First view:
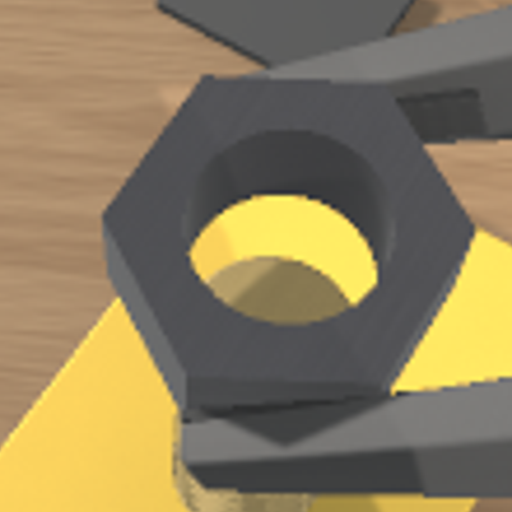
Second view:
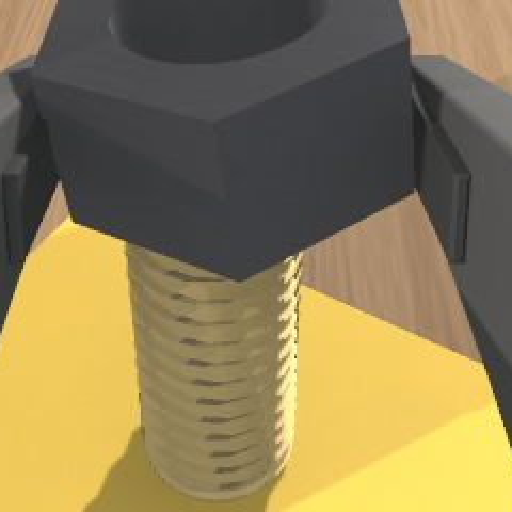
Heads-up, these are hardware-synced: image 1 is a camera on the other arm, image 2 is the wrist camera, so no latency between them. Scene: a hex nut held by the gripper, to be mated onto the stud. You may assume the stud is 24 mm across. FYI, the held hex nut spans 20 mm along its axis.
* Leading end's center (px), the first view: [281, 284]
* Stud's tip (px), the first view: [271, 331]
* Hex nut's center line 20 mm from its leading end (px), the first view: [289, 225]
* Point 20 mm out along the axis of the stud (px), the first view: [283, 259]
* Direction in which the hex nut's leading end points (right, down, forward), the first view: [0.03, 0.55, 0.83]
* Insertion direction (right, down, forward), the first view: [0.00, 0.65, 0.76]
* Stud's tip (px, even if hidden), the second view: [213, 184]
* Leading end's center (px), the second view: [241, 147]
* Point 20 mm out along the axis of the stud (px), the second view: [211, 52]
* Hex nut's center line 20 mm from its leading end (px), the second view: [220, 5]
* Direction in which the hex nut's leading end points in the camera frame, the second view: [0.13, 0.86, 0.50]
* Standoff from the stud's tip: 7 mm
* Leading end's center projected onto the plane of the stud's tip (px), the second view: [241, 188]
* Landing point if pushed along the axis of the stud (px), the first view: [277, 306]
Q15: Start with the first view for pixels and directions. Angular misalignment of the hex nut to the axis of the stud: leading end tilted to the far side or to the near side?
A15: Far side
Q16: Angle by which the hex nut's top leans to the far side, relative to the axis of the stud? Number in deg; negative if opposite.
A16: -7
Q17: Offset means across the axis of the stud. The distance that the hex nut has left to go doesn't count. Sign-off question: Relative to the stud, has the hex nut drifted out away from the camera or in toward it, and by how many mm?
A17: Out away from the camera, 4 mm
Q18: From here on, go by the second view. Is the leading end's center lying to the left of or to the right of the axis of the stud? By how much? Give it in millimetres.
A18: Right, 4 mm
